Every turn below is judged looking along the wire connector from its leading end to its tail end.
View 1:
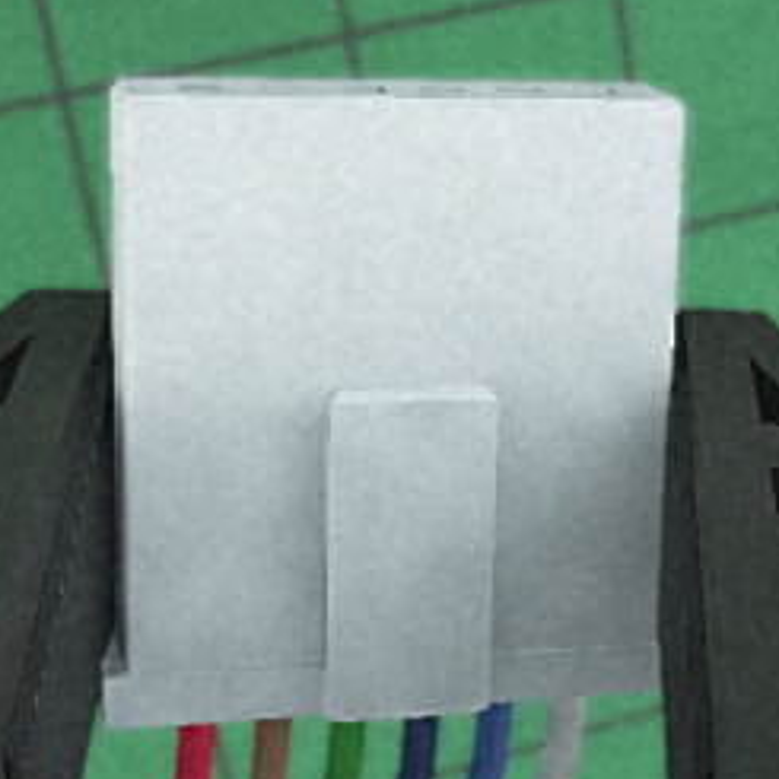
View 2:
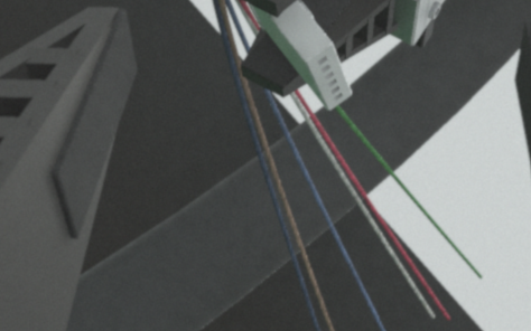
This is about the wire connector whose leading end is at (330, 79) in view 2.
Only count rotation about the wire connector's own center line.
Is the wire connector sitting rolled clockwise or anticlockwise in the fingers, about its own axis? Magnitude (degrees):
Anticlockwise, 12.7 degrees
